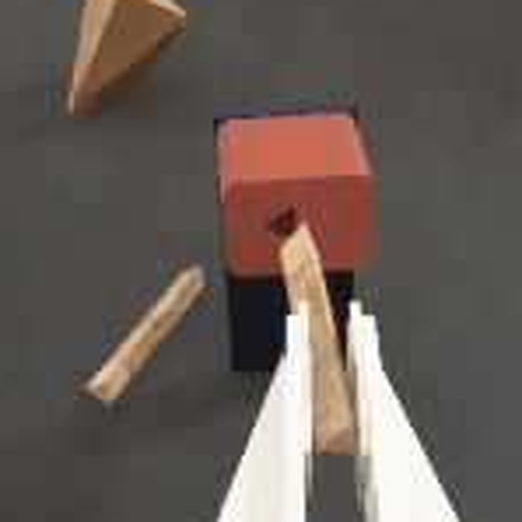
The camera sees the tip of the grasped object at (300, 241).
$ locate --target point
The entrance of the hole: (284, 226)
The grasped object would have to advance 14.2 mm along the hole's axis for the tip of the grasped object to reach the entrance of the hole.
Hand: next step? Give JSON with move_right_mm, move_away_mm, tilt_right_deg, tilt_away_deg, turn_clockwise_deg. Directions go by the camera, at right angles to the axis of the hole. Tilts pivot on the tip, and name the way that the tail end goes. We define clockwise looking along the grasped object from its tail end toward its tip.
{"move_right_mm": -2.7, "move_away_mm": 4.8, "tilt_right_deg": -1, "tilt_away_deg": 1, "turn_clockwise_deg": 19}
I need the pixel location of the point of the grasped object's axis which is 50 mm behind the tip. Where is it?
(337, 408)
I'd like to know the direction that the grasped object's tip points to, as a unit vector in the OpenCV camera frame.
[-0.09, -0.60, 0.80]
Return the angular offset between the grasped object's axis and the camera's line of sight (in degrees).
32°
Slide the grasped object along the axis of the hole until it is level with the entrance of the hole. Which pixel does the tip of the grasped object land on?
(293, 204)
